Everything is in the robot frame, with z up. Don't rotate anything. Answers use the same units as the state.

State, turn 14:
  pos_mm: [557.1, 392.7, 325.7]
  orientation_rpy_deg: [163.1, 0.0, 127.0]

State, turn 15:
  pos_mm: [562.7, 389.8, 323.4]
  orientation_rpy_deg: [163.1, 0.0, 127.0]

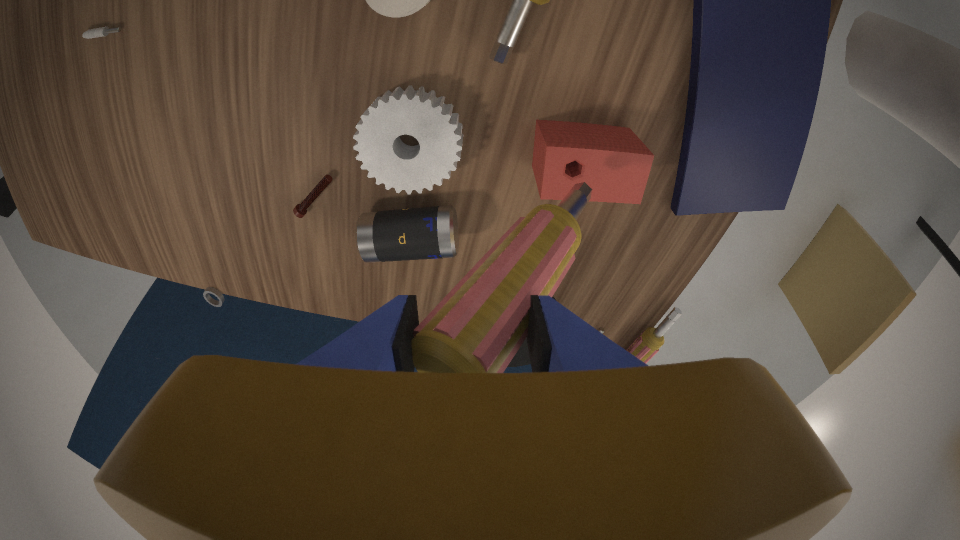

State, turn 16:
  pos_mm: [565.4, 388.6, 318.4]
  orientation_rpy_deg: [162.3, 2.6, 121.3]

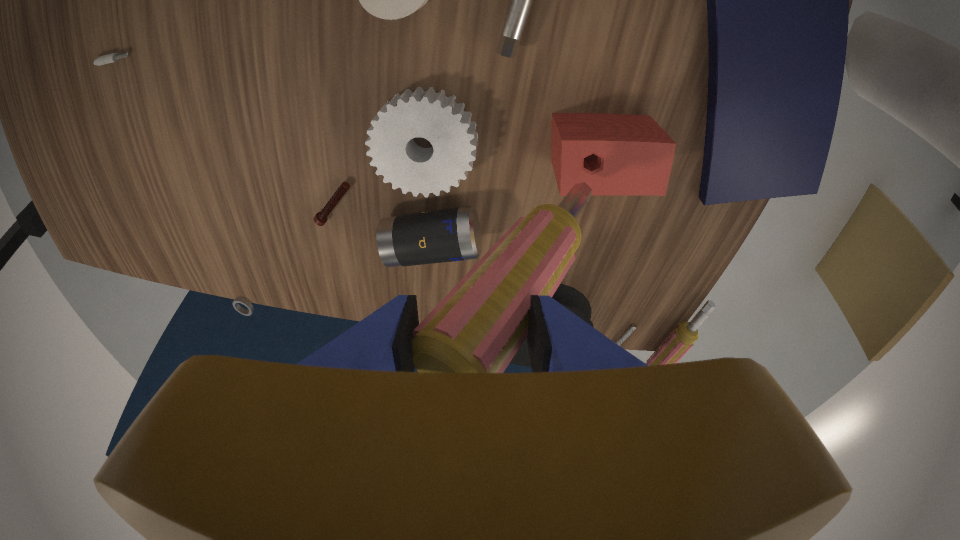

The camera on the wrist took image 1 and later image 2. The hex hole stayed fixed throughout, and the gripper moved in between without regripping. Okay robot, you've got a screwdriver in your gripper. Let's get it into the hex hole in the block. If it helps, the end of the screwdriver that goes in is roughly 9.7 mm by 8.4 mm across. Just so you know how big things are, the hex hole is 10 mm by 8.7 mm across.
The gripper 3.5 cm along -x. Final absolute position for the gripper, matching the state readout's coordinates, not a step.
[530.4, 388.6, 318.4]
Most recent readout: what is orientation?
[162.3, 2.6, 121.3]
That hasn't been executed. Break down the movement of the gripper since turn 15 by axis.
[2.7, -1.2, -5.0]
